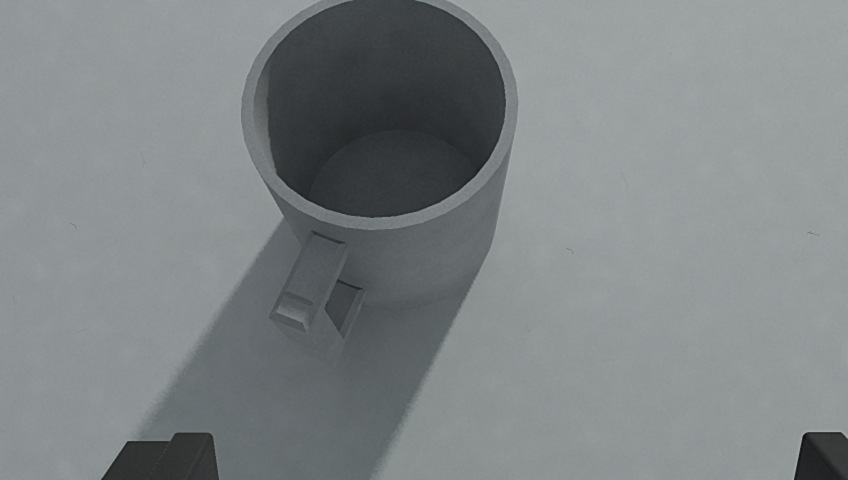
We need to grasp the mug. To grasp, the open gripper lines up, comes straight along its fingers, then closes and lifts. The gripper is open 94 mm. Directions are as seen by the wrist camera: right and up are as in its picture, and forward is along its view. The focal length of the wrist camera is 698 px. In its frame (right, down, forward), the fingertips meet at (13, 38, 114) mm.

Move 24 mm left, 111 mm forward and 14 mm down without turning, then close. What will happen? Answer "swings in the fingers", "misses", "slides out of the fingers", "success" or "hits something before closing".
misses

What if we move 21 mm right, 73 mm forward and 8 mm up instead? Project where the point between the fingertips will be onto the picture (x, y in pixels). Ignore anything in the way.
(549, 350)

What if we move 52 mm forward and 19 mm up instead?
(478, 317)

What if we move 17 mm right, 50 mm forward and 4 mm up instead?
(553, 381)
